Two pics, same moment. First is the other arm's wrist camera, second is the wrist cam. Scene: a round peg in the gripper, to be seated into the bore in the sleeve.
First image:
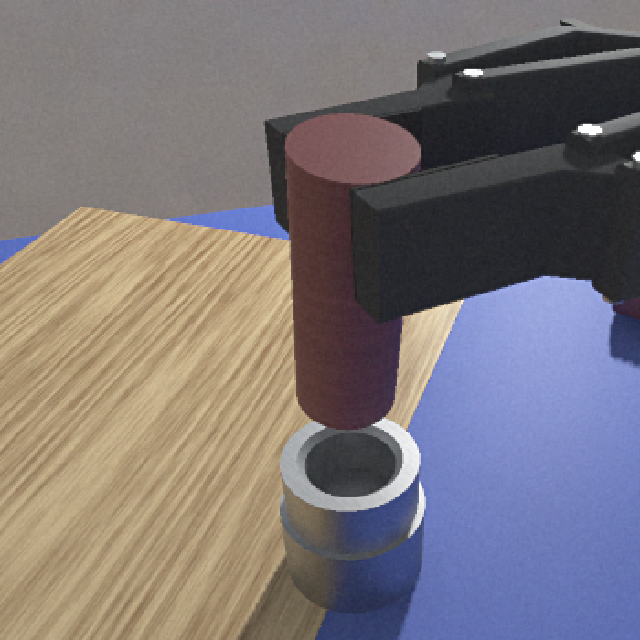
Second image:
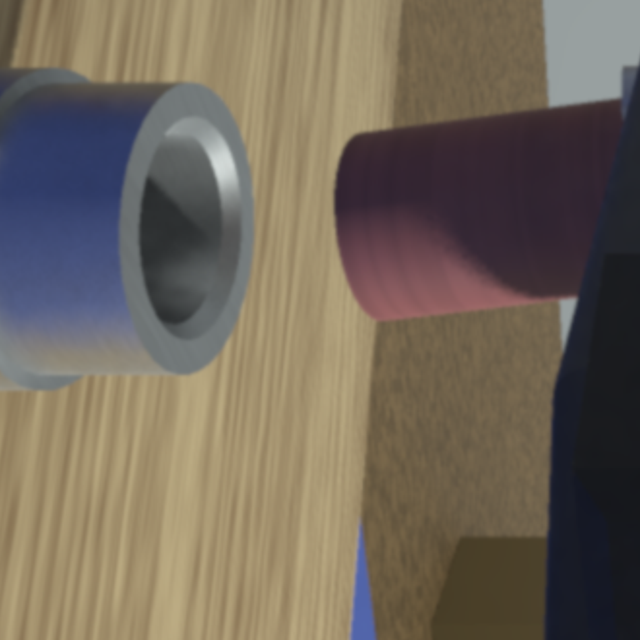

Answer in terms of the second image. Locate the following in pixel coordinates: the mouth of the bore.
(195, 227)
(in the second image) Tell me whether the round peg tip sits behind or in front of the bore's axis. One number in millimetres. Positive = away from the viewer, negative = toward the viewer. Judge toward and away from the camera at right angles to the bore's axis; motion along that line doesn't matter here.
0.1
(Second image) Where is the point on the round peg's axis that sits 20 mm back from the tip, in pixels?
(522, 207)
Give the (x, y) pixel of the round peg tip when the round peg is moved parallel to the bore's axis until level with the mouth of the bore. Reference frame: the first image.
(349, 458)
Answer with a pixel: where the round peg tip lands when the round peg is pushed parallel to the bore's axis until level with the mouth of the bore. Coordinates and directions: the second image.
(195, 226)
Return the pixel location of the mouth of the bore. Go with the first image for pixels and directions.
(350, 458)
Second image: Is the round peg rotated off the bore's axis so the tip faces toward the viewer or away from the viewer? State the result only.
away
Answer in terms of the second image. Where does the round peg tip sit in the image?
(374, 226)
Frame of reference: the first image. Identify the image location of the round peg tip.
(346, 392)
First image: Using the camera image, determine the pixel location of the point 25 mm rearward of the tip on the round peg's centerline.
(348, 317)
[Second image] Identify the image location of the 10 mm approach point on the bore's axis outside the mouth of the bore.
(270, 227)
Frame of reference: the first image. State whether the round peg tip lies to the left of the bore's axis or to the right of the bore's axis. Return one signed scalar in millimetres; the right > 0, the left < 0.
-0.1
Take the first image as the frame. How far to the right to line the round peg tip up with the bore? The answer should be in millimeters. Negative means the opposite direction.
0.1
